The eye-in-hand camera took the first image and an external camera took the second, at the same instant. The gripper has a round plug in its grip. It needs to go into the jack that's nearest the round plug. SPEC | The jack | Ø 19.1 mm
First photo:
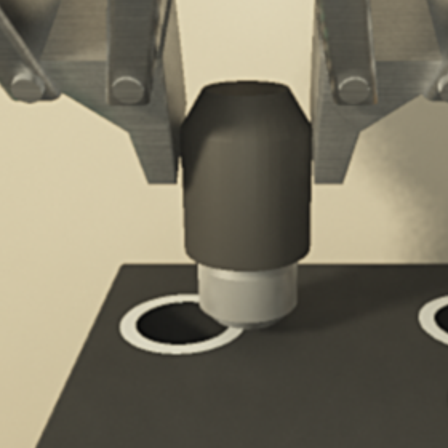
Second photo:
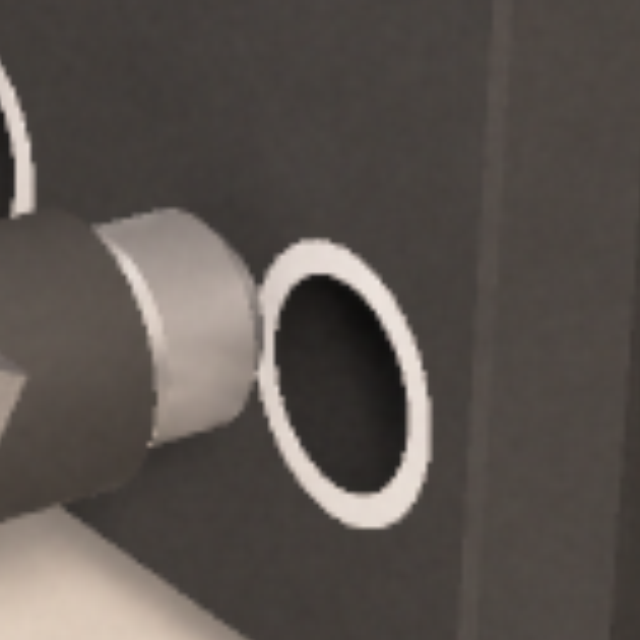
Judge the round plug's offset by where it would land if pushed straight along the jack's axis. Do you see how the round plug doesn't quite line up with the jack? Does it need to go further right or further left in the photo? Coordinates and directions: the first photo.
It needs to go further left.
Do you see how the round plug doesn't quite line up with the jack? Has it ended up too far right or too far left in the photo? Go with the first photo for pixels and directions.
It's ended up too far right.
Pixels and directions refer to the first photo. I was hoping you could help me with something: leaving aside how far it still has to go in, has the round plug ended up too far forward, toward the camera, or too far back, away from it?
forward
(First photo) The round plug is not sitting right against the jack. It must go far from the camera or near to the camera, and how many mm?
Far from the camera, by 4 mm.
